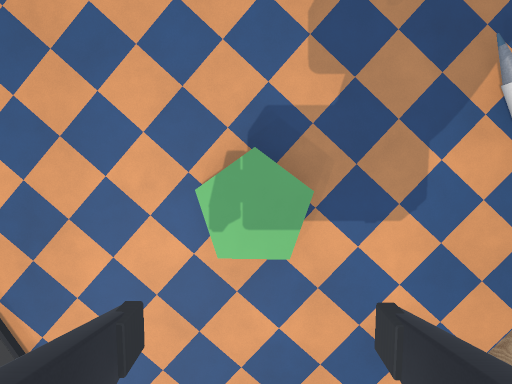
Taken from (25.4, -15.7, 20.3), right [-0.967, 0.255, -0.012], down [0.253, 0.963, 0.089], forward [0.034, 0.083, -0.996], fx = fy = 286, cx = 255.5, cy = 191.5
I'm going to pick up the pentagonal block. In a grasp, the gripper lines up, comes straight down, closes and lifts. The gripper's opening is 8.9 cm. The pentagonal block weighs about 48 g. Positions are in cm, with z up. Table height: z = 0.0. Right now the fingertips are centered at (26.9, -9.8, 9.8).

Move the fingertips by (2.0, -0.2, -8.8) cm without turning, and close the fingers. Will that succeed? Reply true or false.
false

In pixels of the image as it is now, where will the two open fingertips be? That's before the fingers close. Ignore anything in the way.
(166, 258) and (294, 259)
